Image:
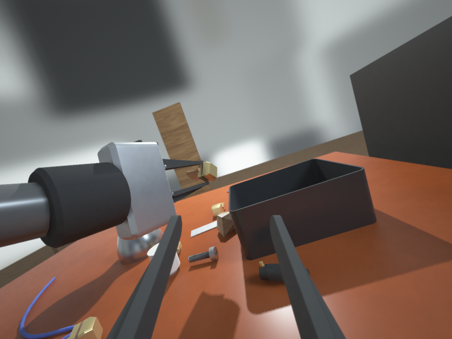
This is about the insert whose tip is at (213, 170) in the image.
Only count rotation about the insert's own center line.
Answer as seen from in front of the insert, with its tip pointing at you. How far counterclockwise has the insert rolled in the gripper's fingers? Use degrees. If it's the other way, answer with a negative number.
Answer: -30

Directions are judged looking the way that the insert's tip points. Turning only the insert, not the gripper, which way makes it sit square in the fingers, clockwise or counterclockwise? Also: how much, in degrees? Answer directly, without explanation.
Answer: 30° clockwise
